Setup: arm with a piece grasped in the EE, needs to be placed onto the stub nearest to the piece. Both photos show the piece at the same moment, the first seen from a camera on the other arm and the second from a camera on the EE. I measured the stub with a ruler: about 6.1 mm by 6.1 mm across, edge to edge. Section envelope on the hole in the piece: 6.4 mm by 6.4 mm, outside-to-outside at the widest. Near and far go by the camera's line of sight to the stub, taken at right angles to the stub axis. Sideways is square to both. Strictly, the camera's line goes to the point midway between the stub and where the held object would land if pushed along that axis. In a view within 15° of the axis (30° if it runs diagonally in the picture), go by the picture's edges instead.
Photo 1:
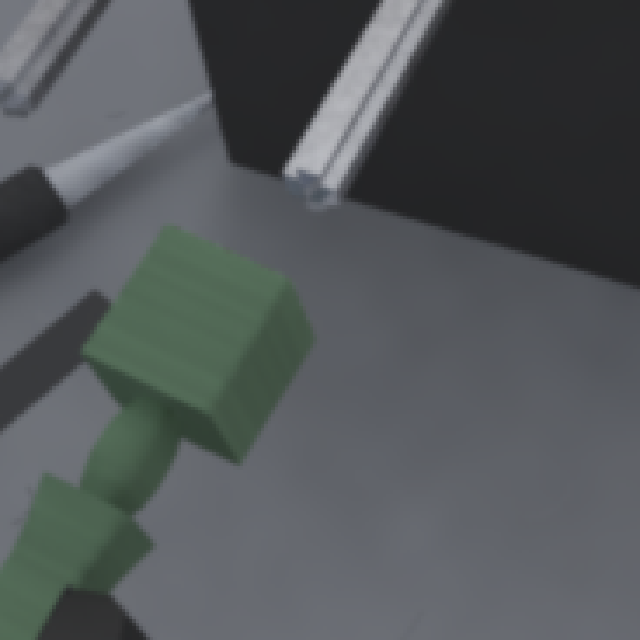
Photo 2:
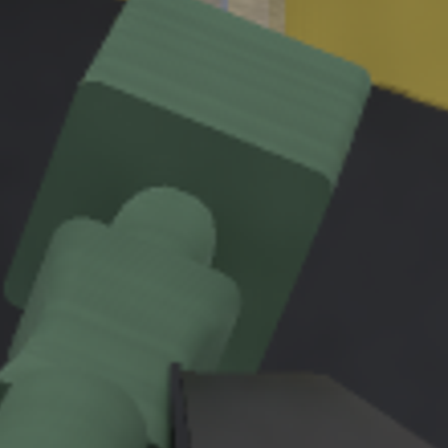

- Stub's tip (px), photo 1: (305,199)
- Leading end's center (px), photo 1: (243,282)
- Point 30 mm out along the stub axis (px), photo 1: (173,432)
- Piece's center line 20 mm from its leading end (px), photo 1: (138,449)
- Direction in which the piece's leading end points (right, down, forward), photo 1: [0.47, -0.82, 0.33]
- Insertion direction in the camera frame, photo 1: [0.38, -0.78, 0.49]
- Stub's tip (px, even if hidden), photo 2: (229,91)
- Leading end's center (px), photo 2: (215,130)
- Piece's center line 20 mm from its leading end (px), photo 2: (148,275)
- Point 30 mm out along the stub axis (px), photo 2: (218,249)
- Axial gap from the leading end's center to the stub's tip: 12 mm
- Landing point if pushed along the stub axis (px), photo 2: (220,71)
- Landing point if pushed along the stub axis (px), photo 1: (295,190)
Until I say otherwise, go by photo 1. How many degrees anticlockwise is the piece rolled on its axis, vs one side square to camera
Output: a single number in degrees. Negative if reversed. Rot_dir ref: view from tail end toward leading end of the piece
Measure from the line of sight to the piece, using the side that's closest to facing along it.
24
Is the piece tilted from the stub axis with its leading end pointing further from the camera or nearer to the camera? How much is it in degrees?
11° nearer
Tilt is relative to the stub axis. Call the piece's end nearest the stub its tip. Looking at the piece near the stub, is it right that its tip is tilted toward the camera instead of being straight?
Yes
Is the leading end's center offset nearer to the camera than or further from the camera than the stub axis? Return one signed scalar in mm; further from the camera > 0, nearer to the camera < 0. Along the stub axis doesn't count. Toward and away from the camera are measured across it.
-1
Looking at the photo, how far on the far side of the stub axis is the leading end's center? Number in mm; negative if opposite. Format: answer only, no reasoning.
-1
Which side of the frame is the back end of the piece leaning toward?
Left
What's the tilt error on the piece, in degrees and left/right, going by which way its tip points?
2° right
